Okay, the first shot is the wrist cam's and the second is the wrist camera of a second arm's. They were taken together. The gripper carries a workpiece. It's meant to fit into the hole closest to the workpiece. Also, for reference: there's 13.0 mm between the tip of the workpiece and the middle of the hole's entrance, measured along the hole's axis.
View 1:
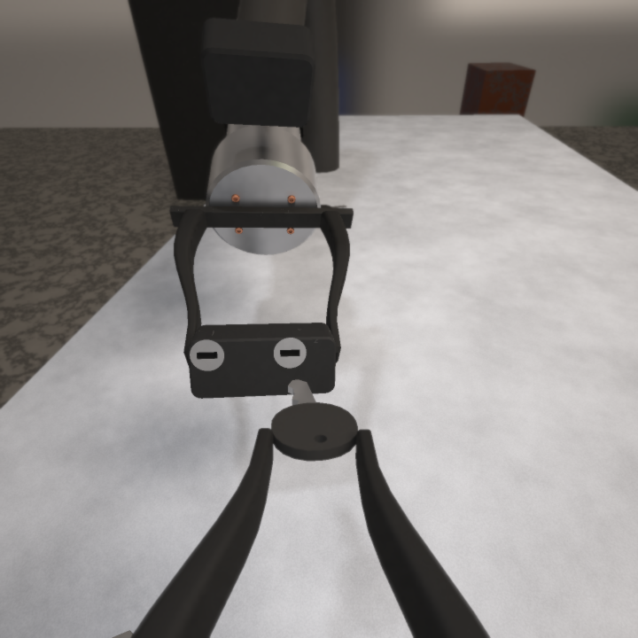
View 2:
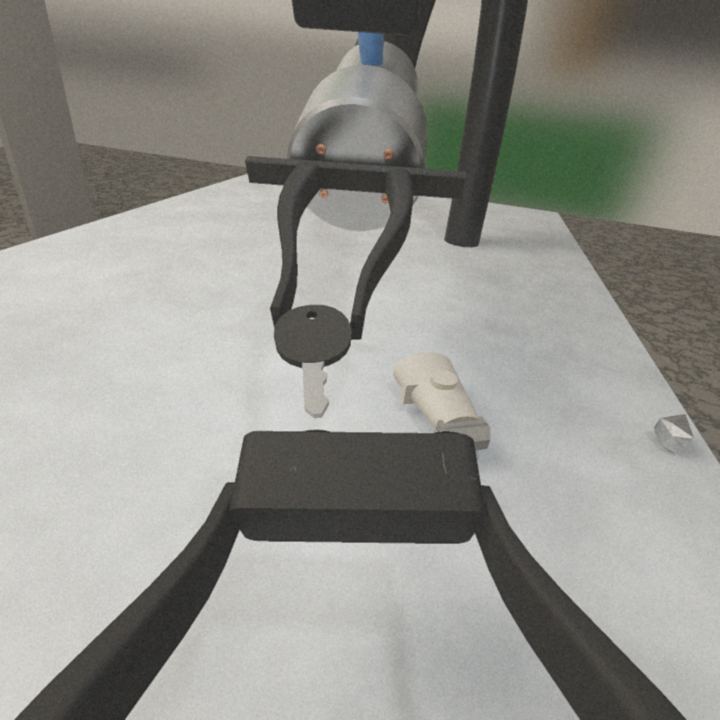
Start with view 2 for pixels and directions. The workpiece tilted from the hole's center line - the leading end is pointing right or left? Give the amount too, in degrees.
right, 7 deg

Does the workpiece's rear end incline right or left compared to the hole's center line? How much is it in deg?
left, 7 deg

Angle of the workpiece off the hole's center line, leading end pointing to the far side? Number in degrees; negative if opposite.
-1

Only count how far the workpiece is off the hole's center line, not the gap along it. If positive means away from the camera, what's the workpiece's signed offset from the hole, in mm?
+7.9 mm

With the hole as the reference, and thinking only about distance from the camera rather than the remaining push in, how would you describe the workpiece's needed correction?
Closer to the camera

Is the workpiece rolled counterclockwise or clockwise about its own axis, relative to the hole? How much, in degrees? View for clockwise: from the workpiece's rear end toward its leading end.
0 deg
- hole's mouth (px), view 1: (290, 353)
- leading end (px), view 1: (295, 382)
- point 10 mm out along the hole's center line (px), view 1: (291, 362)
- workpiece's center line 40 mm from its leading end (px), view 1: (318, 439)
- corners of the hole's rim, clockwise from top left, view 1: (280, 350), (299, 349), (299, 356), (280, 356)
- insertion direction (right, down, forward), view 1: [-0.12, -0.29, 0.95]
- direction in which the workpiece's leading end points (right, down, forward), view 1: [-0.24, -0.29, 0.93]
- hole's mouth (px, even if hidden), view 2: (318, 441)
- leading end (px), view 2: (317, 415)
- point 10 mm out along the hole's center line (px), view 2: (320, 411)
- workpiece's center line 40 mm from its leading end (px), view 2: (312, 322)
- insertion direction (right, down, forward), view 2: [-0.01, 0.78, -0.62]
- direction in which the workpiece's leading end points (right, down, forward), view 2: [0.11, 0.78, -0.62]
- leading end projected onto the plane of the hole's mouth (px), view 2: (314, 454)
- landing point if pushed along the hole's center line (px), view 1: (293, 369)

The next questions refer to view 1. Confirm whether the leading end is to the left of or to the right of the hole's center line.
right

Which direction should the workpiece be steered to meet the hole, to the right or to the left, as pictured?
It should be steered to the left.
